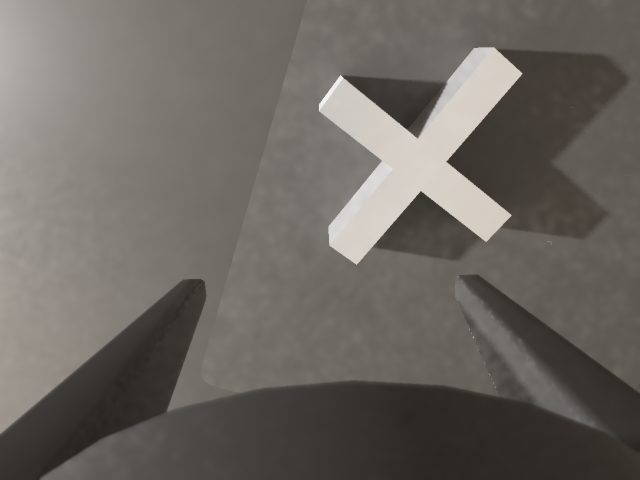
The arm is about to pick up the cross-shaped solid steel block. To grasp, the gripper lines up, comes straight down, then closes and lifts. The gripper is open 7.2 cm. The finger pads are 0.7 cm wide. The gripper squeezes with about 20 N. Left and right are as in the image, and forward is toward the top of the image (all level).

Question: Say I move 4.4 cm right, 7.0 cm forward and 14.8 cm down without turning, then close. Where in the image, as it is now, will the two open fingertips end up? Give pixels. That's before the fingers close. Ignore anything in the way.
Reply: [340, 39] and [477, 36]

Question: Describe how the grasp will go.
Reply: A finger hits the cross-shaped solid steel block on the way in.

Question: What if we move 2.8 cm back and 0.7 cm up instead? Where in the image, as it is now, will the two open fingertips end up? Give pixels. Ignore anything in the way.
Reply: [208, 384] and [451, 380]

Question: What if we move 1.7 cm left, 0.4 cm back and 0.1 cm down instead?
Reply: [149, 300] and [394, 296]
